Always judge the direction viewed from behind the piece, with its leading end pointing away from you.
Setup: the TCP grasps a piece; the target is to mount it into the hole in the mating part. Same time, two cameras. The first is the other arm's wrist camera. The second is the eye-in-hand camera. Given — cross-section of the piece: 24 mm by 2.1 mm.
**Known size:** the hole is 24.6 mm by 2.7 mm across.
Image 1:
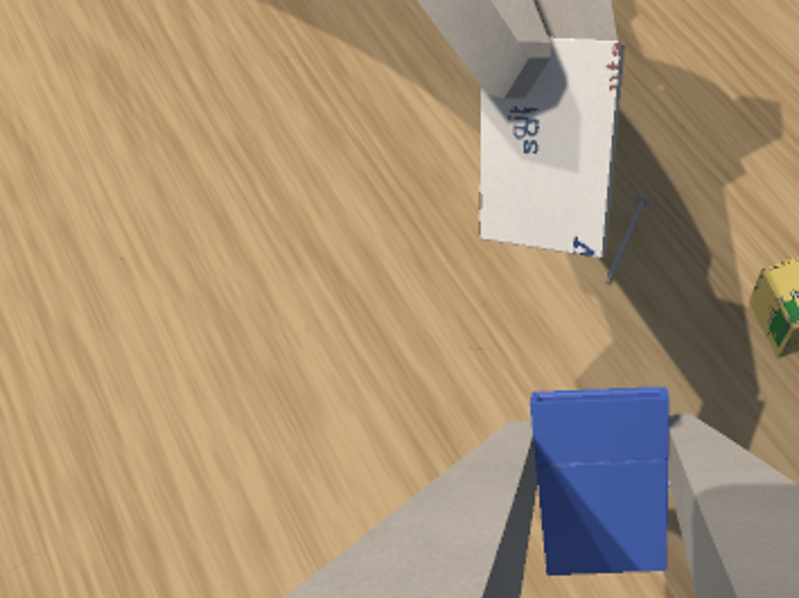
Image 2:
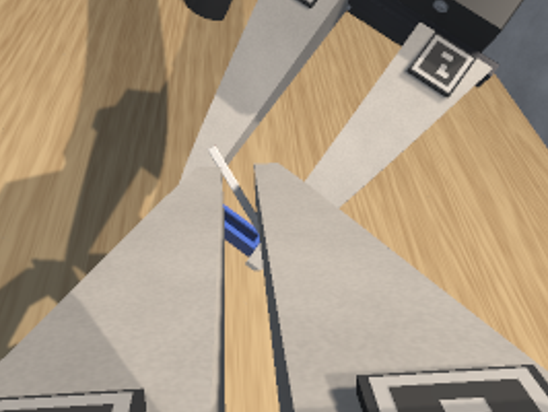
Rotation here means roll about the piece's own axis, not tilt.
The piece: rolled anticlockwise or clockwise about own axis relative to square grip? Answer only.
anticlockwise
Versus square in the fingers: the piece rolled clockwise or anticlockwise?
anticlockwise
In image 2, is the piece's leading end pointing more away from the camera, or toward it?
away
